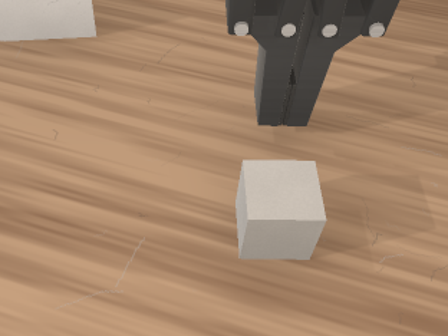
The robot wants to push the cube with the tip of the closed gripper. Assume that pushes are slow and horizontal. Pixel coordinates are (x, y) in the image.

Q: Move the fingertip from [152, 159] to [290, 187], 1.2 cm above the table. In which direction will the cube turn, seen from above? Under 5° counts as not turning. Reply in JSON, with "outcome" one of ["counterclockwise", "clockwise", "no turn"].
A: {"outcome": "clockwise"}
